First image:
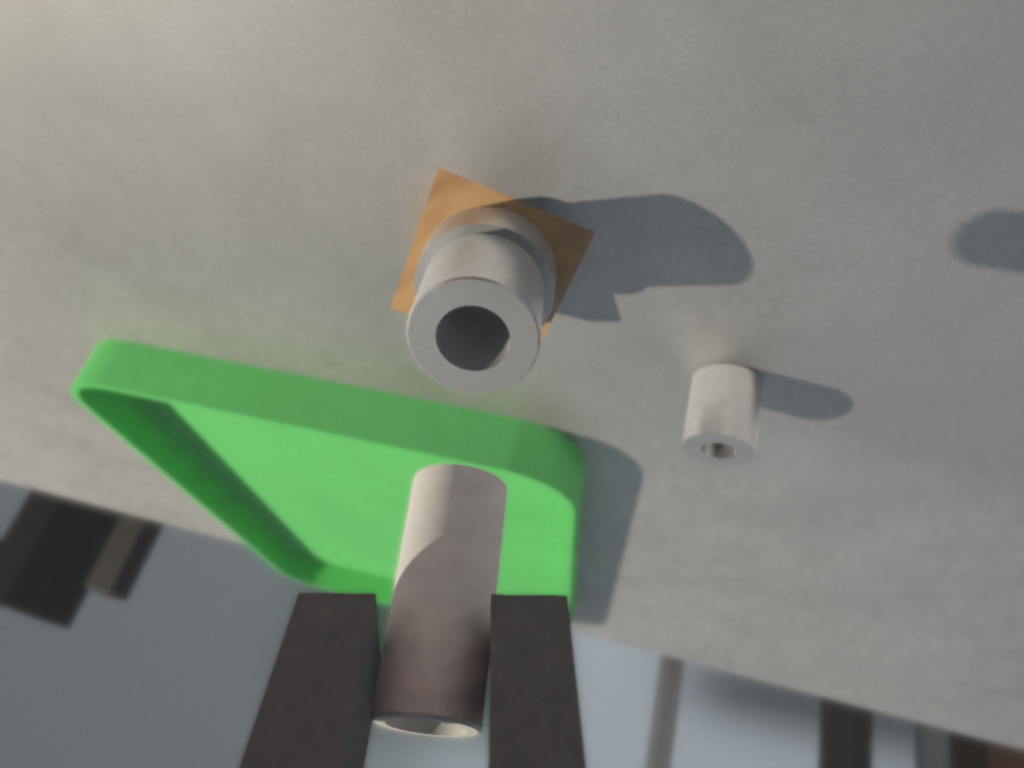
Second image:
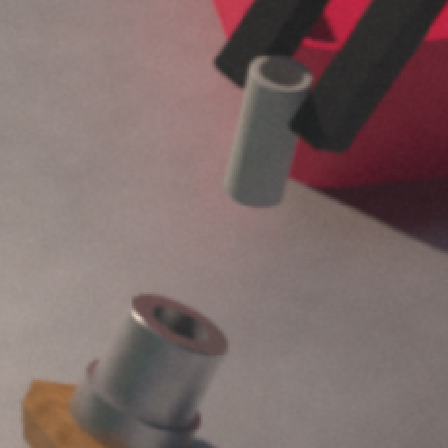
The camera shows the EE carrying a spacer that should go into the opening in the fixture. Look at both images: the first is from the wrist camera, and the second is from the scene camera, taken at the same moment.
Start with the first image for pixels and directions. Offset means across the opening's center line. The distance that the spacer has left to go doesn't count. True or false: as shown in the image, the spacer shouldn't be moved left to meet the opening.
False
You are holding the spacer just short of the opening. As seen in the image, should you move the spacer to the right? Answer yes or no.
No
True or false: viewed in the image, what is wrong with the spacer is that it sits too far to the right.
True
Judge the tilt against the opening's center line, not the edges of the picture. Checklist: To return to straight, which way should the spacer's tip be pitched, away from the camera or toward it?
The tip should be pitched 22° away from the camera.
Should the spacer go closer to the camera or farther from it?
Closer
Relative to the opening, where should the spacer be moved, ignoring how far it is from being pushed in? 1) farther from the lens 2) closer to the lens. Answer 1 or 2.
2
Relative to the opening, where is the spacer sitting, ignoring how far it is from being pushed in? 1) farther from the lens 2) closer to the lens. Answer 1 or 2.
1
